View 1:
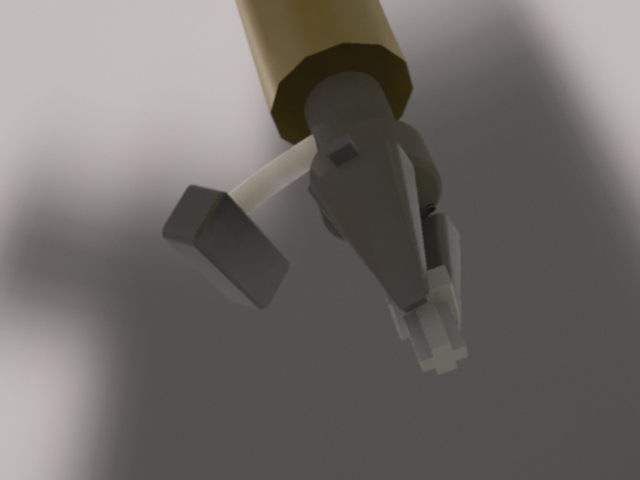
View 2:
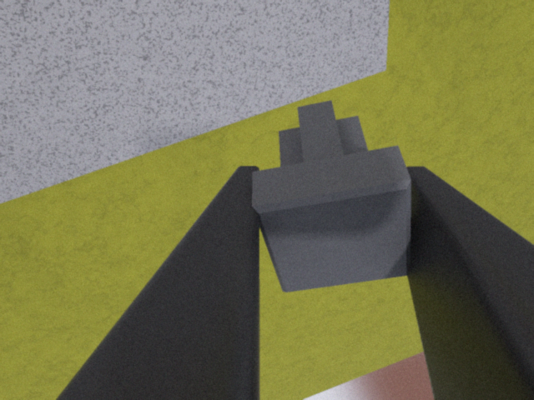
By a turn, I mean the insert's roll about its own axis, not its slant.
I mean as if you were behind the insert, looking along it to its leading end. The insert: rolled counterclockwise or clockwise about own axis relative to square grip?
Counterclockwise
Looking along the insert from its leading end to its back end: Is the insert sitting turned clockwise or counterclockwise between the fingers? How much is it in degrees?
Clockwise, 13.6°
